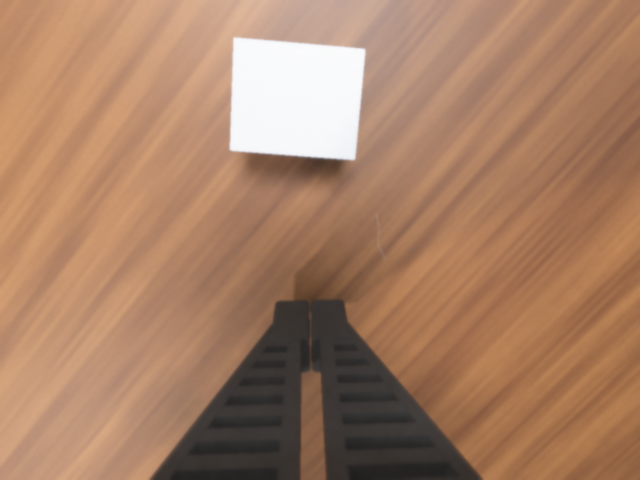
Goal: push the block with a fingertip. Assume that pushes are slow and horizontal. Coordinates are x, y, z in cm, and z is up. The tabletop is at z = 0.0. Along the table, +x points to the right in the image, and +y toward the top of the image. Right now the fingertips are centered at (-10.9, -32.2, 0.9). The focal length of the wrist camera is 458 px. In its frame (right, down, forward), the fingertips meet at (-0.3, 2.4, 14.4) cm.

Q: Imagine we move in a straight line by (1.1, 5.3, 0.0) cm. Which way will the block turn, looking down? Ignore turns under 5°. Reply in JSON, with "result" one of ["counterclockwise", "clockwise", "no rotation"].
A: {"result": "counterclockwise"}

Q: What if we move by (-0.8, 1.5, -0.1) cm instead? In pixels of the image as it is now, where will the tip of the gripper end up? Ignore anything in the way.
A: (283, 269)
